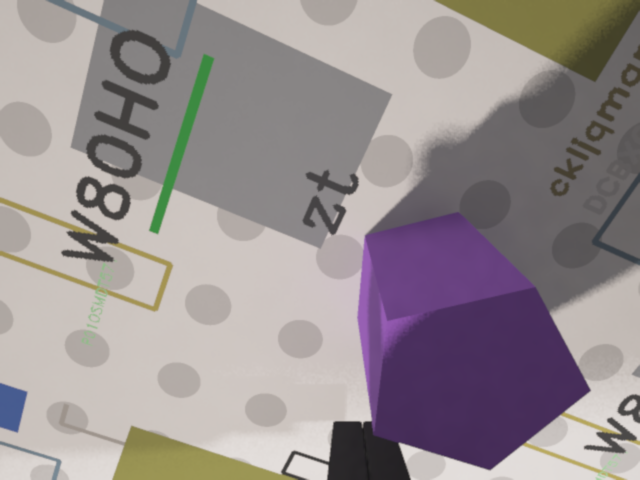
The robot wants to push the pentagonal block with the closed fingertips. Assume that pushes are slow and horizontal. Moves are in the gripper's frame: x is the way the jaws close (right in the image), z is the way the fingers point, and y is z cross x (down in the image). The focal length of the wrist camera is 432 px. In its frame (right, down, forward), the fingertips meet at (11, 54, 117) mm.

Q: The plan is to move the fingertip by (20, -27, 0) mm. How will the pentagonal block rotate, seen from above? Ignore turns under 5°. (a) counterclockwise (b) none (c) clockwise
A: a

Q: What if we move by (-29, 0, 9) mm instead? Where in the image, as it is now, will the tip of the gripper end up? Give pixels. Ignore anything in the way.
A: (259, 416)

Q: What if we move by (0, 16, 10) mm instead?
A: (357, 455)

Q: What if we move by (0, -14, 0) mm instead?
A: (363, 399)
